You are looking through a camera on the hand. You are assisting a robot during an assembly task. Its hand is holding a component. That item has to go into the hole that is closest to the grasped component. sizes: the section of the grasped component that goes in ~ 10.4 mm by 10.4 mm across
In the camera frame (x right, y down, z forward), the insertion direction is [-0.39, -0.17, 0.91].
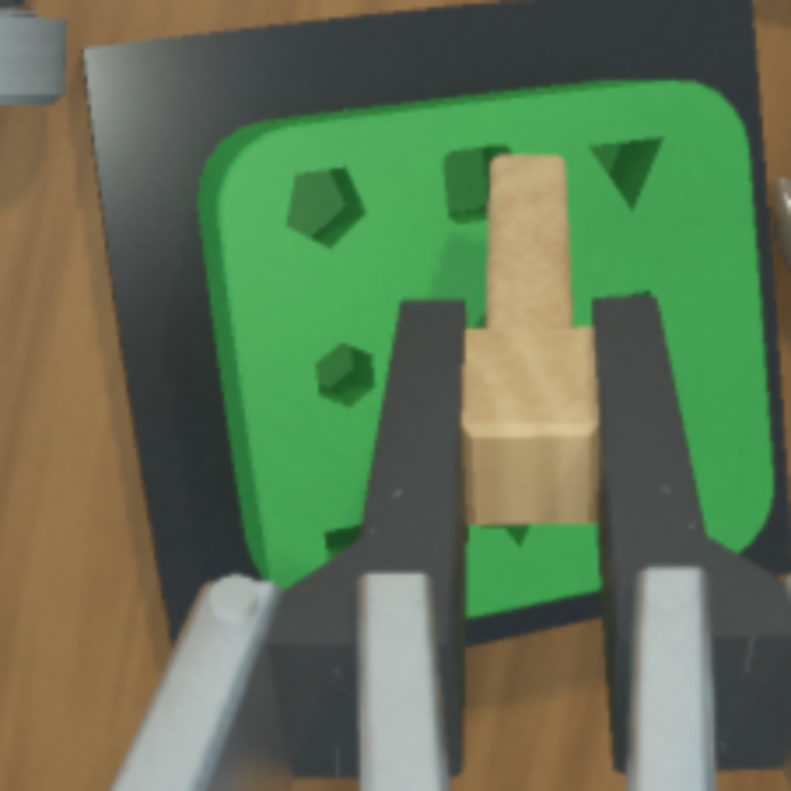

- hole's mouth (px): (480, 184)
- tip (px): (527, 188)
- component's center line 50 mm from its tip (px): (530, 413)
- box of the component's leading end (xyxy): [489, 155, 565, 220]
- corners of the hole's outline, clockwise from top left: (441, 151), (512, 142), (519, 215), (449, 225)
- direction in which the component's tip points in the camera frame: [-0.07, -0.61, 0.79]
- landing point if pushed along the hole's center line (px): (501, 182)

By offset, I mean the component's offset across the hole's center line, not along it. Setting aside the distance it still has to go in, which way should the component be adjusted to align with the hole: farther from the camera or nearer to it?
Nearer

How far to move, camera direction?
3.1 mm toward the camera.

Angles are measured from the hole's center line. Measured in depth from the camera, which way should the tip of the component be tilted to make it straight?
Toward the camera

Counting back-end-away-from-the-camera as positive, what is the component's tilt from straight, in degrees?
-11 degrees

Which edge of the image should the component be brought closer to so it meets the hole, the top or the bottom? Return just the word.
bottom

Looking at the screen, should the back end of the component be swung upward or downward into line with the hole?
upward

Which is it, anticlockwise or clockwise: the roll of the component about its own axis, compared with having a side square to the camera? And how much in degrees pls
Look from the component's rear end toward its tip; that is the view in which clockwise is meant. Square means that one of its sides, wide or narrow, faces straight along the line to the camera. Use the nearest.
0°
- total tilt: 32°
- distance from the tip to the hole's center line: 3.2 mm
